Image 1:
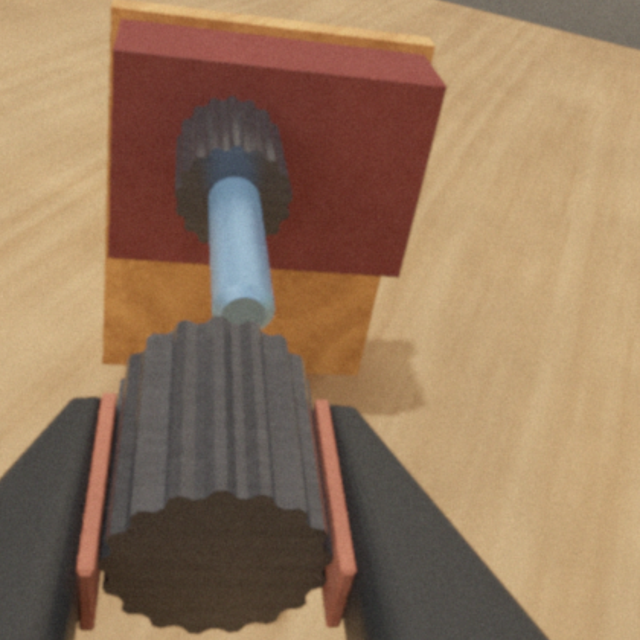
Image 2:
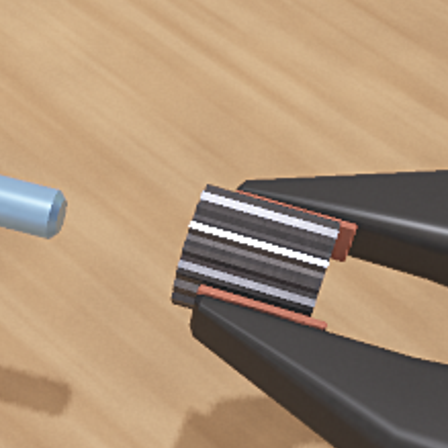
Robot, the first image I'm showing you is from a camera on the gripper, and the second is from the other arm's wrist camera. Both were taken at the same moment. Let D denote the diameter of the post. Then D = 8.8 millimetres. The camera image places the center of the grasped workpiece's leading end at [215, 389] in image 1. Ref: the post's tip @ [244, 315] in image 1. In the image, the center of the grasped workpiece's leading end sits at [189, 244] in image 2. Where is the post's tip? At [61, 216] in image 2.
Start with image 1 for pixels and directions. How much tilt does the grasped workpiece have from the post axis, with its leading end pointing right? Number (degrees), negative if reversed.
1
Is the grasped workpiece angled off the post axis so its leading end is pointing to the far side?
no
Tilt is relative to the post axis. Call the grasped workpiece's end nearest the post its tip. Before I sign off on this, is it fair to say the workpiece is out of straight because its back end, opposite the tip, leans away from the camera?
Yes
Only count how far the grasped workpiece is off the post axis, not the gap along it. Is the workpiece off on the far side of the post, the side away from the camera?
No
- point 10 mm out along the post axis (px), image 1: [247, 361]
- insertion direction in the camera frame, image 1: [-0.12, -0.55, 0.83]
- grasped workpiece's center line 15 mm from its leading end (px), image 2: [277, 270]
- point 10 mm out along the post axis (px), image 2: [116, 230]
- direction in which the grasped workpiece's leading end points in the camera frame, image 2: [-0.94, -0.30, 0.13]
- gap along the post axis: 24.0 mm
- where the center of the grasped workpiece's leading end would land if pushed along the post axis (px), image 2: [52, 208]
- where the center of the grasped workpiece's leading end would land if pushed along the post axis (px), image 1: [211, 270]
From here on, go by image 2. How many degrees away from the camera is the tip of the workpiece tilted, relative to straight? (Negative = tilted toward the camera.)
-2°
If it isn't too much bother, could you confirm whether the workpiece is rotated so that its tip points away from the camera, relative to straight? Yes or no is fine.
No
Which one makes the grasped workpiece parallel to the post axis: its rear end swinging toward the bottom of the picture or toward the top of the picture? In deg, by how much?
2 deg up
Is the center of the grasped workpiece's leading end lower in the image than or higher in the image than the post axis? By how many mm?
0.9 mm higher
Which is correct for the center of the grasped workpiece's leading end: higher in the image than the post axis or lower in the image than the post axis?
higher
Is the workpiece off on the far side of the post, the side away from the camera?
No
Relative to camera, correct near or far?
Far
